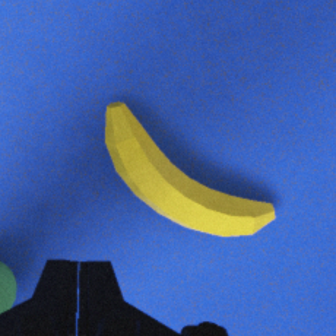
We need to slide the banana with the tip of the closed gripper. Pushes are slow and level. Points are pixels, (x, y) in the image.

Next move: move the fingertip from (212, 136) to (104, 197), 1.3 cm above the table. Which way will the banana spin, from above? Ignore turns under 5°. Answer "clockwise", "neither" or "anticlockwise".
anticlockwise
